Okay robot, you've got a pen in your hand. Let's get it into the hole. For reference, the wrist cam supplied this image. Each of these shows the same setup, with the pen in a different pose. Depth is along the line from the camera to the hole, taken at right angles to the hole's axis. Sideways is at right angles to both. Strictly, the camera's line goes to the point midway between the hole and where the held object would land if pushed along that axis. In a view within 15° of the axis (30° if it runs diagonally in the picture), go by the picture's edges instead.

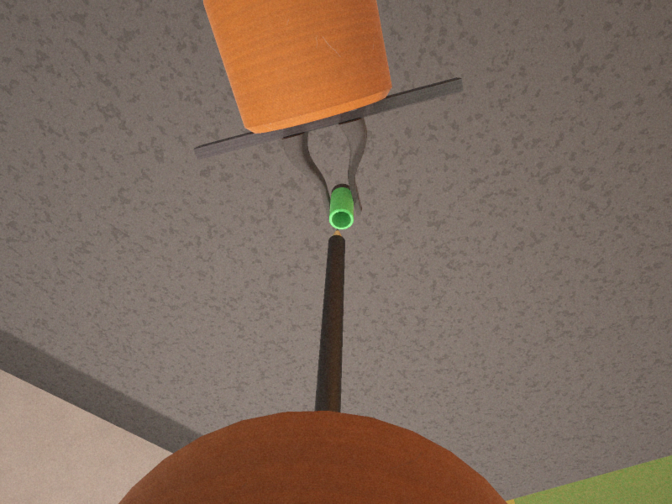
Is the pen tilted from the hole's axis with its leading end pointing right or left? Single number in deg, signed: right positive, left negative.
0
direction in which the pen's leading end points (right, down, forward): [0.04, -0.63, 0.78]

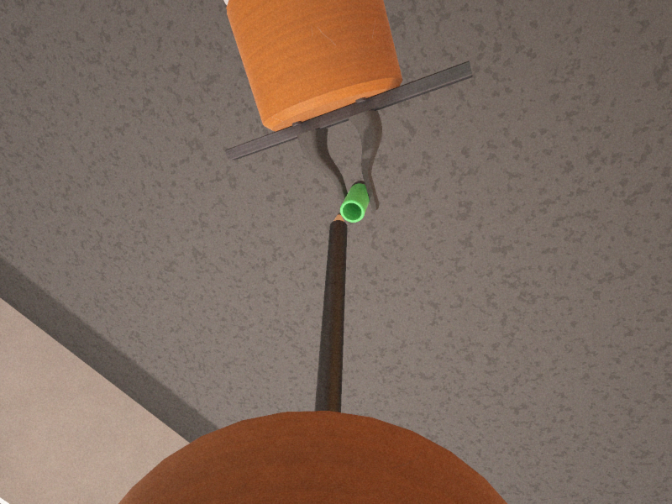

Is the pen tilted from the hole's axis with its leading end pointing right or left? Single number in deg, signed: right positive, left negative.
-15
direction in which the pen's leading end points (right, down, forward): [0.04, -0.70, 0.71]

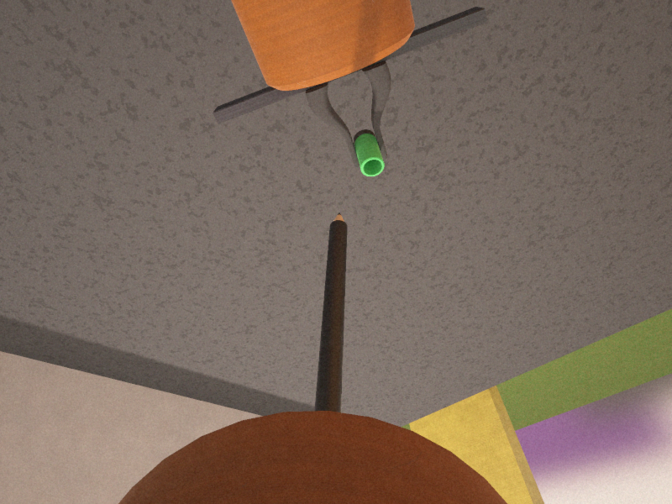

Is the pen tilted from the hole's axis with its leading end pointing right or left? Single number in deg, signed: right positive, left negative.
8
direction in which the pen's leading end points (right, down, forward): [0.04, -0.70, 0.71]

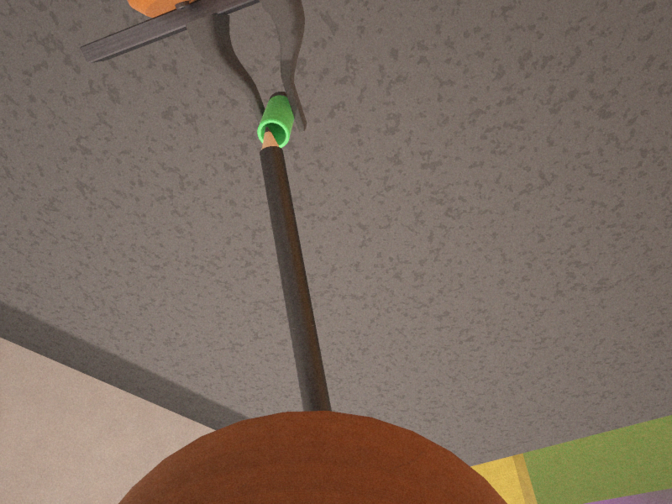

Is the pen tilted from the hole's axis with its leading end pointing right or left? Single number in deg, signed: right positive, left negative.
-25
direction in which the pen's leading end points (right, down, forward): [-0.20, -0.95, 0.25]

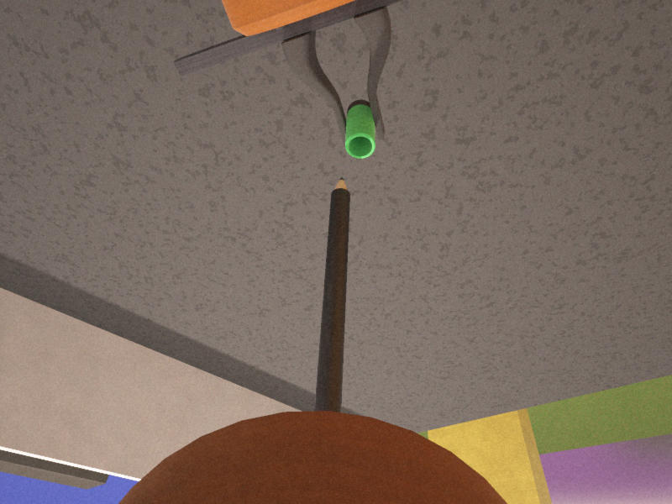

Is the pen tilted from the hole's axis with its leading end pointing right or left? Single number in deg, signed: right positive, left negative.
0
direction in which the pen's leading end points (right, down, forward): [0.05, -0.83, 0.55]

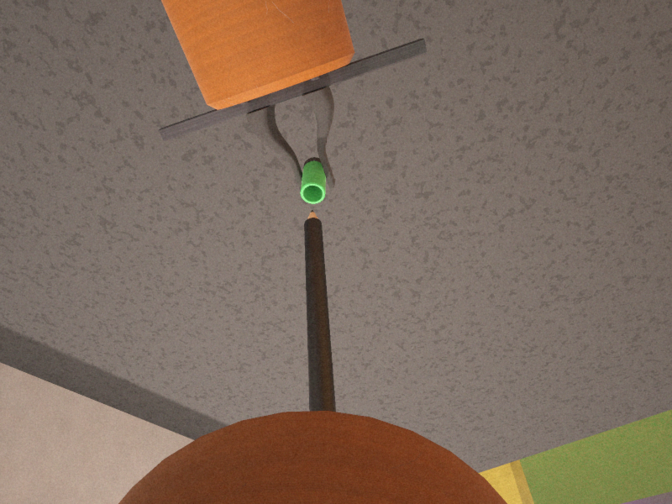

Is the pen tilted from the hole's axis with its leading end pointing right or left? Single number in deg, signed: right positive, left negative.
-5
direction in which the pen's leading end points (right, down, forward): [-0.08, -0.71, 0.70]

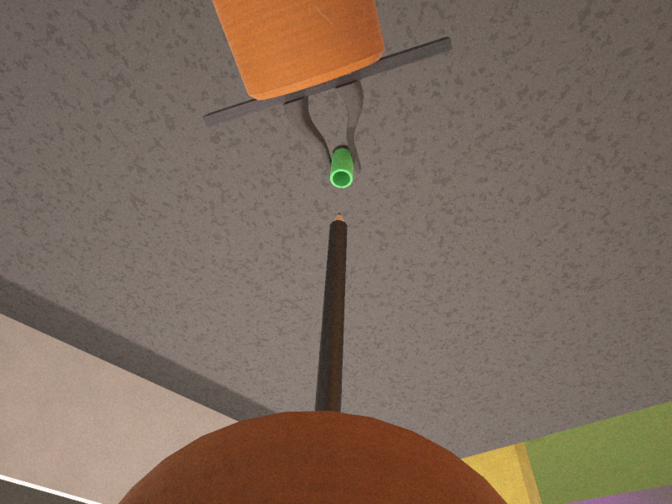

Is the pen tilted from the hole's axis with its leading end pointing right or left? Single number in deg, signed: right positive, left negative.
0
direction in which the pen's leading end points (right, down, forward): [0.04, -0.70, 0.71]

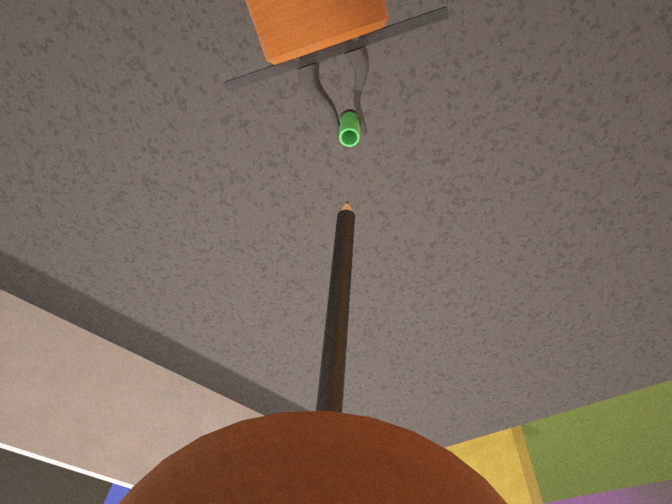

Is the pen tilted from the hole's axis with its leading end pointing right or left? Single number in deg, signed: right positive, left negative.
2
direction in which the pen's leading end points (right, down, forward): [0.08, -0.75, 0.66]
